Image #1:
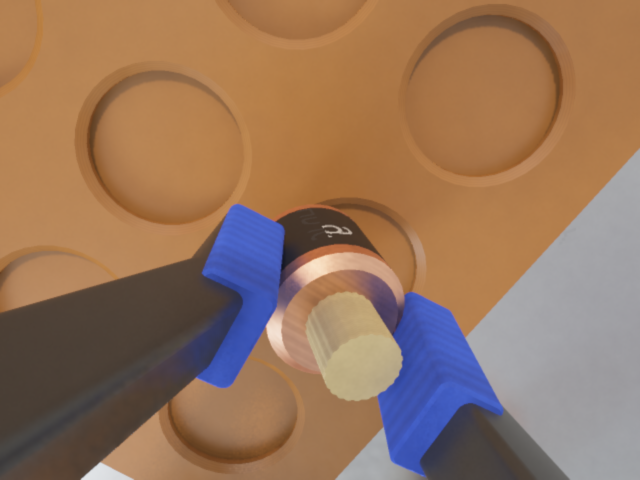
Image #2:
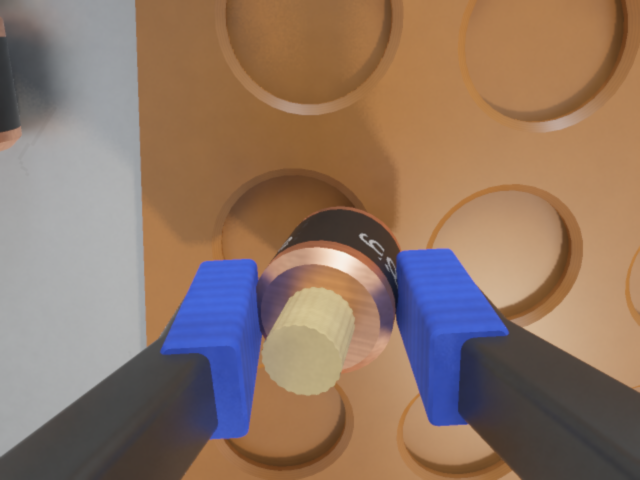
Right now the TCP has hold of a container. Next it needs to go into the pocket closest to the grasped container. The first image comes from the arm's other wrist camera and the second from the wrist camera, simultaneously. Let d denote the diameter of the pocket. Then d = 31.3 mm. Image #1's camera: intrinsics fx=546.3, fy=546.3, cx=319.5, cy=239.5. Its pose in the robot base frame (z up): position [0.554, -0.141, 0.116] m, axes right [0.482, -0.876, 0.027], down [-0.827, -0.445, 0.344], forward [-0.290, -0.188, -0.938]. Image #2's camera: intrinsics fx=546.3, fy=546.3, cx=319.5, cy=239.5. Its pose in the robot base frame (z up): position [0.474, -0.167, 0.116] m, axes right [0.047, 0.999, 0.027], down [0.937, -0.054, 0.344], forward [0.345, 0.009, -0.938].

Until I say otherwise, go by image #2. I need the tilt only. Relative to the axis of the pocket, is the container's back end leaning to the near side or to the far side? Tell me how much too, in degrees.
far side, 1 degree
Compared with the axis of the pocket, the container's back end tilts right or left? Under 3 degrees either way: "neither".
left
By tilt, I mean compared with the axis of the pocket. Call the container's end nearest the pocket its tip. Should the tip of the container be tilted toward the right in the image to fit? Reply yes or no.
no
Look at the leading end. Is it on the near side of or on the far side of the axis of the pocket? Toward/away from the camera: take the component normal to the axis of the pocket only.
far side
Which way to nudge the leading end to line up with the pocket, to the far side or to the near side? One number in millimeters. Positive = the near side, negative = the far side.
1.5
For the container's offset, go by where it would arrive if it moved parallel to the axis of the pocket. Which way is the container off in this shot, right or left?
It's off to the right.
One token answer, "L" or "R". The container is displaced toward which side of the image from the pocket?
R
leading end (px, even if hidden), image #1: (306,255)
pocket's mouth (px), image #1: (346,274)
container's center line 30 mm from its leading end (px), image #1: (349,340)
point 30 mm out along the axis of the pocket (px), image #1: (359,347)
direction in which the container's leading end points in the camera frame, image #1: [-0.25, -0.42, 0.87]
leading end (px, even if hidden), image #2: (345,259)
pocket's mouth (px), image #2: (293,248)
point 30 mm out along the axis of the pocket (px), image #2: (290,315)
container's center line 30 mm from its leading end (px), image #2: (312,335)
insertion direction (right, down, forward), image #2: [-0.03, -0.34, 0.94]
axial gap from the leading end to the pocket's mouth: 4.3 mm
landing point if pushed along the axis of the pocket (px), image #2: (344,251)
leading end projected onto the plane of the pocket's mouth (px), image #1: (306,248)
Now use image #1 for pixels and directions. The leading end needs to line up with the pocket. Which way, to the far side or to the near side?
far side
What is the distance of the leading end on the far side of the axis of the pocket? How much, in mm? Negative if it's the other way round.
-7.1
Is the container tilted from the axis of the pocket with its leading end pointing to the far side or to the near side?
near side
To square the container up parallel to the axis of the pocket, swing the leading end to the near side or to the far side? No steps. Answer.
far side
